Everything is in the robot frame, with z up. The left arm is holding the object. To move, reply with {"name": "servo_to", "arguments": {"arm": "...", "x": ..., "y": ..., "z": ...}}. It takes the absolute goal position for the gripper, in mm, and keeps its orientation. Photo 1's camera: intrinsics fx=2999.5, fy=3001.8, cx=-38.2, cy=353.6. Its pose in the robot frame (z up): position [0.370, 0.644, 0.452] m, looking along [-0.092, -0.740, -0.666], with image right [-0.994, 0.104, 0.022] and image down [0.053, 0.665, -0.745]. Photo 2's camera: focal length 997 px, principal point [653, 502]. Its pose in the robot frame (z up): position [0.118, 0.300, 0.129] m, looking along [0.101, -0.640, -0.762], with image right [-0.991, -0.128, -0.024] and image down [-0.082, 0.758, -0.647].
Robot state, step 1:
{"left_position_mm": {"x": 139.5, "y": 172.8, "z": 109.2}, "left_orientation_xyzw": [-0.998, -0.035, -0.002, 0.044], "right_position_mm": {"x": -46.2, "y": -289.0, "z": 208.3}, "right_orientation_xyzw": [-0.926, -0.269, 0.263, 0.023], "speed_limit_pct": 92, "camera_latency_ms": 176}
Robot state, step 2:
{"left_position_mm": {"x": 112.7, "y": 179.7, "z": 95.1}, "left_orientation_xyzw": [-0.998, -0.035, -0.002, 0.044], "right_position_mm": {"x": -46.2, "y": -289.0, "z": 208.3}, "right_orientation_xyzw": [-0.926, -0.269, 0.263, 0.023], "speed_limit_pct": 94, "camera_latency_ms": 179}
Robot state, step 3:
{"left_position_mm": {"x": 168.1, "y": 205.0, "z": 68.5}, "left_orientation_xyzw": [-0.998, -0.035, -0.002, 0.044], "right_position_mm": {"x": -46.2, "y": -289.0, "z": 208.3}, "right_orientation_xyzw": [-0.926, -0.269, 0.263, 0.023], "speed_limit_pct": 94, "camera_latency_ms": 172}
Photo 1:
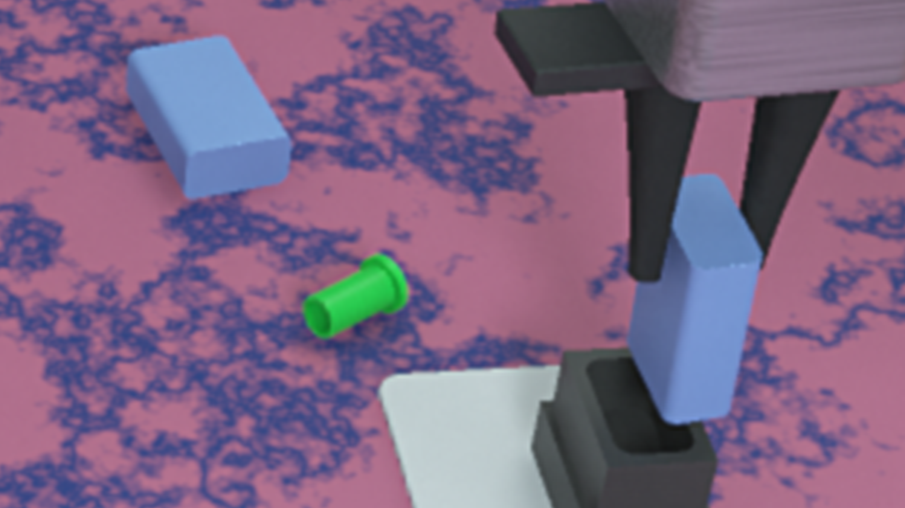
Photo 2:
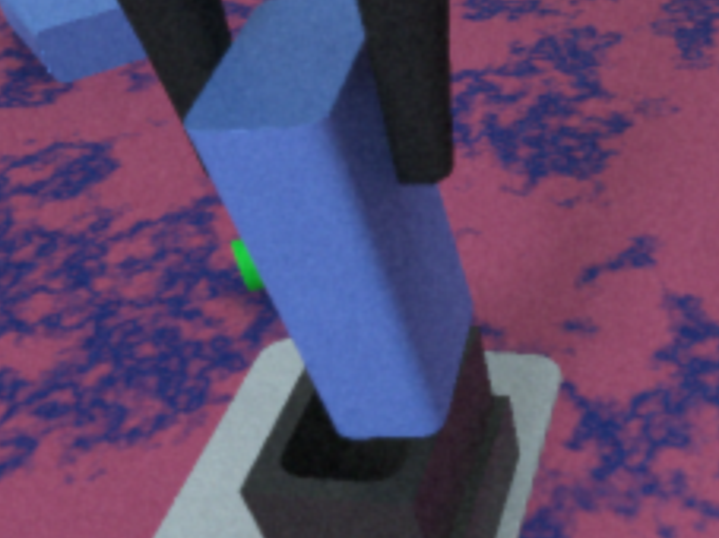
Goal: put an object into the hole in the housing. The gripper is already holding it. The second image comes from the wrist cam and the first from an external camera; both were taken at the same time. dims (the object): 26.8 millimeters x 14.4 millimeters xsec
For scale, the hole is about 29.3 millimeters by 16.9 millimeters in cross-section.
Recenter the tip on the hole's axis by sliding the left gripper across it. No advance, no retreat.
{"name": "servo_to", "arguments": {"arm": "left", "x": 175.2, "y": 206.0, "z": 68.5}}
